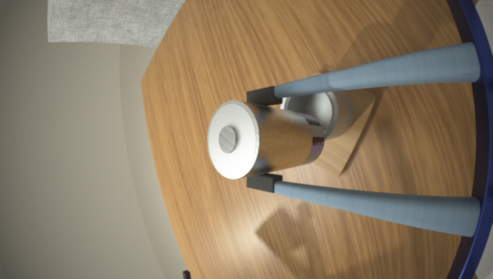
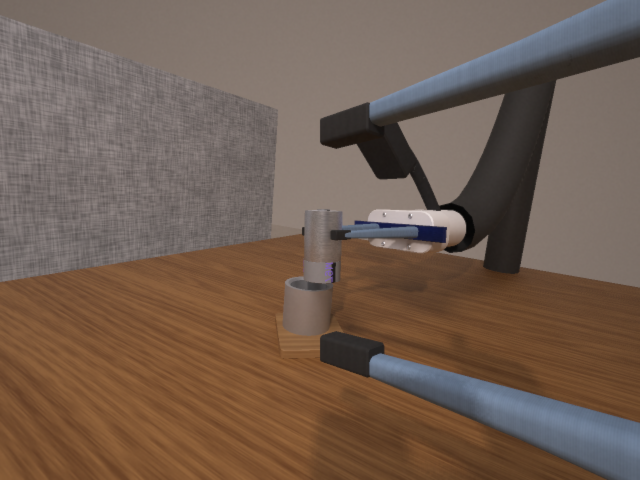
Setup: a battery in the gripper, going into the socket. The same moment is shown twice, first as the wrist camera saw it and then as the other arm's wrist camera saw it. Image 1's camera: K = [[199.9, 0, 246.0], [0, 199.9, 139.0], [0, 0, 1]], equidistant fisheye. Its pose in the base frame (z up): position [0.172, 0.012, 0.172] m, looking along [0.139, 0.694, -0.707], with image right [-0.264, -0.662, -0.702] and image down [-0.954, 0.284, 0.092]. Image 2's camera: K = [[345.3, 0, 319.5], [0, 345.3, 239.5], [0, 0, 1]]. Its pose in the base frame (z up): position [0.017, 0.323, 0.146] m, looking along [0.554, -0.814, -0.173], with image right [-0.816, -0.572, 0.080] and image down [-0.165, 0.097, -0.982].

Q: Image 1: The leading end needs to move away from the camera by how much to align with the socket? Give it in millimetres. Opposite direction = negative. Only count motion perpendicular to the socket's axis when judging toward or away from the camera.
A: -1
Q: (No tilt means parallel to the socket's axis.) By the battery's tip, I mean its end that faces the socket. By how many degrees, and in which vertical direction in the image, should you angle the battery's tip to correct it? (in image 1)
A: 5° up
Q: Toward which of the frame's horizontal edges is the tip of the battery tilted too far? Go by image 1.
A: Toward the bottom edge
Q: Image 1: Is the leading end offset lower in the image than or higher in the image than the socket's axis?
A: lower
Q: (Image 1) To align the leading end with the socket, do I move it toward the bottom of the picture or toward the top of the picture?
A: up
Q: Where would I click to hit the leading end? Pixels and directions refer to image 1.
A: (301, 139)
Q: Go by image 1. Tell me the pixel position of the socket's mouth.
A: (307, 111)
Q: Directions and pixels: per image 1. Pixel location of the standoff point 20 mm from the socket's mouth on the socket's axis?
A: (291, 110)
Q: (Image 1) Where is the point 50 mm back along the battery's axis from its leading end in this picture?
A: (247, 139)
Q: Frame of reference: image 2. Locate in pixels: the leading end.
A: (321, 279)
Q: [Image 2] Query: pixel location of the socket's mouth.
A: (309, 283)
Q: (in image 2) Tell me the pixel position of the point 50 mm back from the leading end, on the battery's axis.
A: (323, 223)
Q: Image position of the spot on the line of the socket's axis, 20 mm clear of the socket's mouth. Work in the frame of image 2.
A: (310, 262)
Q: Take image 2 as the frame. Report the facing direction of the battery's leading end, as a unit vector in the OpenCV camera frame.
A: [-0.03, 0.99, 0.10]
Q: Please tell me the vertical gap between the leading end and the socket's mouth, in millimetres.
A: 9 mm
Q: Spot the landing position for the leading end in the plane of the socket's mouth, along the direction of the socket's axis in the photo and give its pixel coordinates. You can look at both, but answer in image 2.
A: (321, 289)
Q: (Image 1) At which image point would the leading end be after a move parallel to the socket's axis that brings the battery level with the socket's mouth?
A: (307, 138)
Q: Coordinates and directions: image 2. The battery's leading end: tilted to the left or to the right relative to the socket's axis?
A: right
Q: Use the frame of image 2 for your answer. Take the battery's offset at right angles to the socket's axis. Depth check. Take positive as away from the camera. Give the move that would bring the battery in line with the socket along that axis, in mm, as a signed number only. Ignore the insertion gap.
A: +15
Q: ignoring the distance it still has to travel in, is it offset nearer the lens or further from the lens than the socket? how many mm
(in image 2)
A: nearer the lens, 15 mm
